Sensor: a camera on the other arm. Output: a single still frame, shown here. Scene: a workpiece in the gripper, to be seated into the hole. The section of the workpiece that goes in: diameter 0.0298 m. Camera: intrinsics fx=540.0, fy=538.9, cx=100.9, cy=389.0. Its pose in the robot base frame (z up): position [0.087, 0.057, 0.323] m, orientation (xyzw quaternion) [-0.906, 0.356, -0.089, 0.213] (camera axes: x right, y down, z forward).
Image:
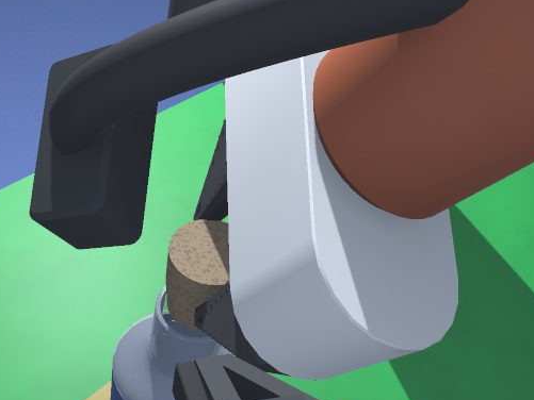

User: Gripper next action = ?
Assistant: It's lined up and straight, so push it straight in.
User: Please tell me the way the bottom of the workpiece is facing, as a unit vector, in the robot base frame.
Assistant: [0.00, -0.01, -1.00]
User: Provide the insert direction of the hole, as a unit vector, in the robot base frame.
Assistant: [0.00, 0.00, -1.00]
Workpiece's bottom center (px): [196, 305]
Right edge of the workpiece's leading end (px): [224, 312]
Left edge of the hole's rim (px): [161, 298]
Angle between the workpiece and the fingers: 26°
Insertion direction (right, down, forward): [-0.01, 0.45, 0.89]
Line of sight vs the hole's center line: 37°
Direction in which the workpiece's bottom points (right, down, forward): [-0.01, 0.46, 0.89]
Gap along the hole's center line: 1.4 mm
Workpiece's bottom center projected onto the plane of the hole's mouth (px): [195, 307]
